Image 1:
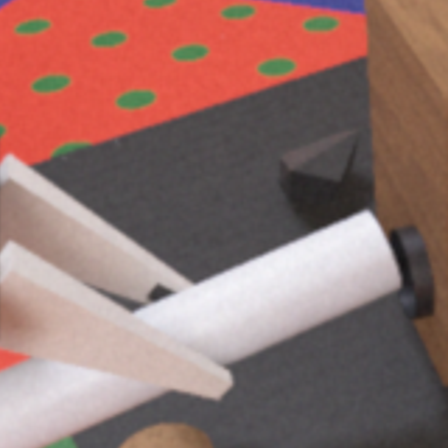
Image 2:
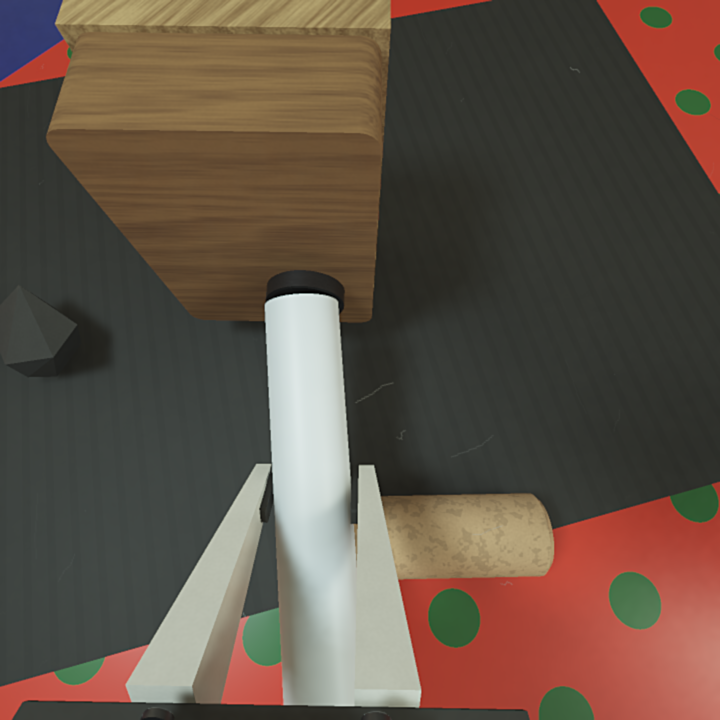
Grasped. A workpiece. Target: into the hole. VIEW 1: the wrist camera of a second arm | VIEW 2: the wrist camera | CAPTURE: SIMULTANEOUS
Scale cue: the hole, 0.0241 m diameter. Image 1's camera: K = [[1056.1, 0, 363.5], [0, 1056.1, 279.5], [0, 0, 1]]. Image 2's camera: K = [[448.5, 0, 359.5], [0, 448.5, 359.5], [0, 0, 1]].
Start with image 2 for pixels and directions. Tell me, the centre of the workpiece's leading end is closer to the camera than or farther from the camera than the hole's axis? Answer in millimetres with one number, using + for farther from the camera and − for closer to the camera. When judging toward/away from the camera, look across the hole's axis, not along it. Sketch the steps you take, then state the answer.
Image 2: leading end at (301, 304), hole at (305, 304)
Image 1: leading end at (382, 250), hole at (401, 274)
Let g be the gap along the axis, d the offset away from image 2's camera, and s the offset to the right in image 2
s ≈ -1.1 mm
In image 2 it looks 0.1 mm out along the axis: 0.9 g + 0.44 d = 0.1
In image 1 it looks -7.7 mm across the axis (down is positive): 0.67 d + 0.74 s = -7.7
Solving: g = 5.1 mm, d = -10.3 mm
So: -10.3
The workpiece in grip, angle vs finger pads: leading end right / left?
left
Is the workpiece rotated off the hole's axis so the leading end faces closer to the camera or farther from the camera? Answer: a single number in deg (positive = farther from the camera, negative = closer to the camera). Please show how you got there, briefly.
If it were straight, the workpiece would be seen about 64° from end-on
It's seen about 74° from end-on
Its rear end leans 74 - 64 = 10° farther from the camera, so its leading end points closer to the camera
So: -10
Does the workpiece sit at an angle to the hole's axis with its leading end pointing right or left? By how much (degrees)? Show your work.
Leading end at (301, 304)
50 mm back along its center line: (311, 467)
If it were straight, that would be at (291, 467)
The difference has a component of 20.6 px right
At about 3.49 px/mm, that's 20.6 / 3.49 = 5.9 mm
Its rear end leans asin(5.9 / 50) = 7° that way, so its leading end points left
So: 7° left
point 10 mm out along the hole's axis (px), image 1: (367, 282)
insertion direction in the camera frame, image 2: [0.02, -0.94, 0.33]
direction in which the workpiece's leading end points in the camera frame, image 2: [-0.08, -0.99, 0.15]
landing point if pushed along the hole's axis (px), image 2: (302, 290)
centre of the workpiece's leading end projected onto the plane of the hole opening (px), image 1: (401, 246)
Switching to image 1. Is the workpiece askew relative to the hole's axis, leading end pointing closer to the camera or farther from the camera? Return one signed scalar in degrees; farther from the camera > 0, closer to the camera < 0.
-3
